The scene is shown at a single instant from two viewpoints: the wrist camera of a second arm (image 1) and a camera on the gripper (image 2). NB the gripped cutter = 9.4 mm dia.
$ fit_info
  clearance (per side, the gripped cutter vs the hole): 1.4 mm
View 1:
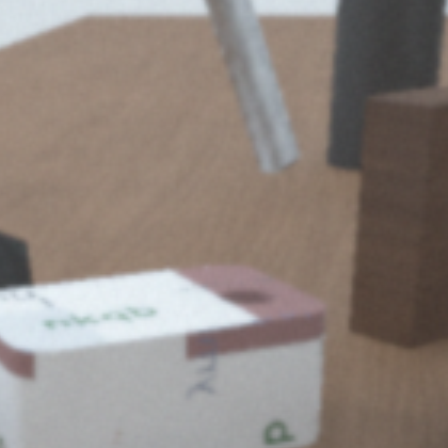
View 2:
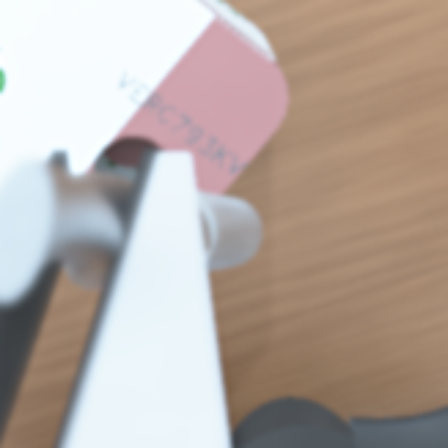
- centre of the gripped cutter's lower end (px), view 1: (280, 166)
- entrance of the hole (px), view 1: (247, 296)
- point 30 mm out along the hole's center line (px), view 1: (252, 159)
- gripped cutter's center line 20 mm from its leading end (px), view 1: (252, 78)
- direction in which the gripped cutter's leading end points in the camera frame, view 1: [0.36, 0.83, 0.42]
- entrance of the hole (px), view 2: (131, 175)
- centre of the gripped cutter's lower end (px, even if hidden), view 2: (229, 232)
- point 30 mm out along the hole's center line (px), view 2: (131, 233)
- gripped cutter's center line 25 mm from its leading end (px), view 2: (203, 232)
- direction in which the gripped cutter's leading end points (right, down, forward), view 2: [0.00, 0.16, 0.99]
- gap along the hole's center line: 26.5 mm
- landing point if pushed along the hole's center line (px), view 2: (218, 181)
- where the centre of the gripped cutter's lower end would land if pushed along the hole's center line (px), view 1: (275, 282)

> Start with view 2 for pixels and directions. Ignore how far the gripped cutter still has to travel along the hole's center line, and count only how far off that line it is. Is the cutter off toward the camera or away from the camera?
away from the camera

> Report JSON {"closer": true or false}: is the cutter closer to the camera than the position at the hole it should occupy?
{"closer": false}

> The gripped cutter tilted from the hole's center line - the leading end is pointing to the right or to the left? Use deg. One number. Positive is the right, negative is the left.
9

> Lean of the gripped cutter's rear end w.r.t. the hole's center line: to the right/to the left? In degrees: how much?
left, 9°

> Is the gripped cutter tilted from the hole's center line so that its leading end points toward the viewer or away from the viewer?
away

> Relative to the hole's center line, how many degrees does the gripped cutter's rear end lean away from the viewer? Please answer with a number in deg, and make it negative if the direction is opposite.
-19

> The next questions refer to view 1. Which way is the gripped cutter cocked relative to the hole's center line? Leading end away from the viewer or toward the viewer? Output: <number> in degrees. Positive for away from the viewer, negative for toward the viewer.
4

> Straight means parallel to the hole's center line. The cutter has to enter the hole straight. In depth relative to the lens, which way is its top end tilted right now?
Toward the lens
